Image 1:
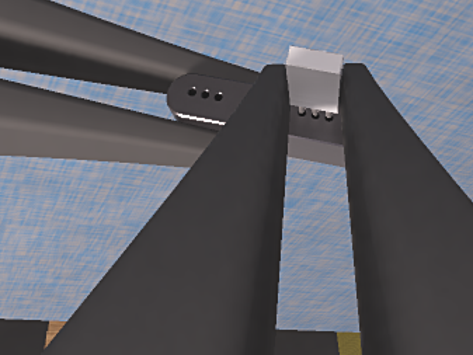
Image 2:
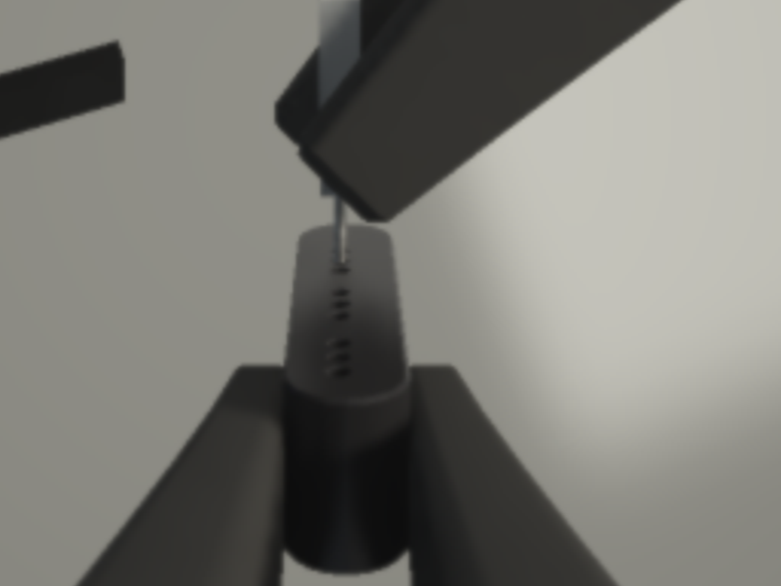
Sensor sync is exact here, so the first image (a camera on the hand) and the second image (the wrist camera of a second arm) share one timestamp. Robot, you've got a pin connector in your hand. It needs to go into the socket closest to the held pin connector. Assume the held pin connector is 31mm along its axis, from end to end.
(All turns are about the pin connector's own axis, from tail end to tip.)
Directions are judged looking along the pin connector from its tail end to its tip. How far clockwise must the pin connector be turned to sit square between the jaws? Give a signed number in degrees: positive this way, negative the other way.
-12

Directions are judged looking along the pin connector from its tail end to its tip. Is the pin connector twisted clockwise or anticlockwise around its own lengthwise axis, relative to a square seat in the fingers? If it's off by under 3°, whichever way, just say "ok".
clockwise

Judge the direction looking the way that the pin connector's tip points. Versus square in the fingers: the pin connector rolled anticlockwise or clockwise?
clockwise
